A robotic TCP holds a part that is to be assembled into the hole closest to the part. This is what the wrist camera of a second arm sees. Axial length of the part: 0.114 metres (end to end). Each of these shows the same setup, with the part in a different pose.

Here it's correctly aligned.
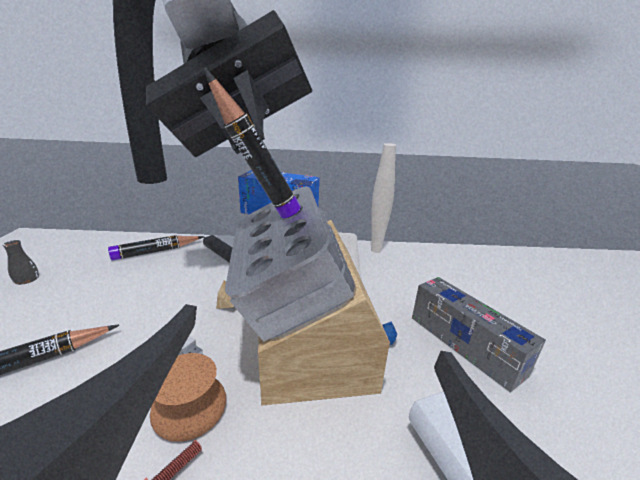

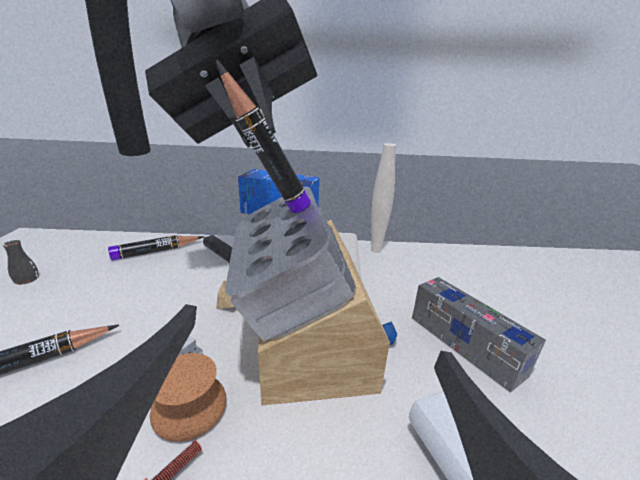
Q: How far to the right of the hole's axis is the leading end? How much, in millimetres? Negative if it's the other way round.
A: 9.0

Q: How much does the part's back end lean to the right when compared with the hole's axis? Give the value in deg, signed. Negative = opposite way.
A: 0

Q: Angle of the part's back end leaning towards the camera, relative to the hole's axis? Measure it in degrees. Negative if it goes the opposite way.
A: 0

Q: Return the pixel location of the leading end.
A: (301, 207)

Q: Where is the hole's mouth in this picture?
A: (291, 212)

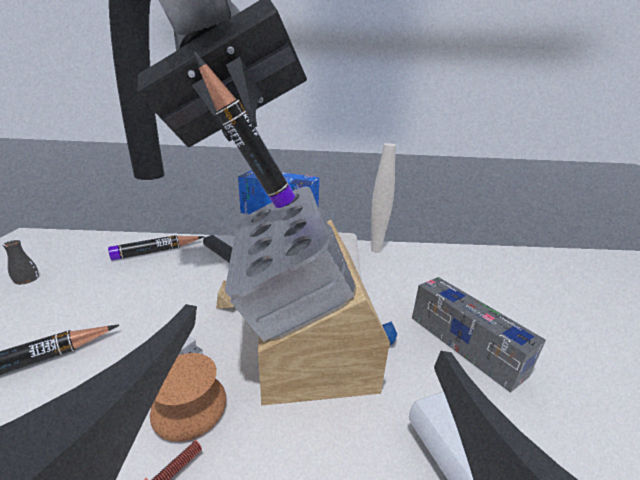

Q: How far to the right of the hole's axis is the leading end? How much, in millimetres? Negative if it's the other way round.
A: 0.4

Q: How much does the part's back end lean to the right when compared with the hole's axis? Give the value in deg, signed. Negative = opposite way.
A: 0

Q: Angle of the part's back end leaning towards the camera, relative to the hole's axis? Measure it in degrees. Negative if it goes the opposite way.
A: 0

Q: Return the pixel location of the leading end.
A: (285, 201)

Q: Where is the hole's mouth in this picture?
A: (291, 212)
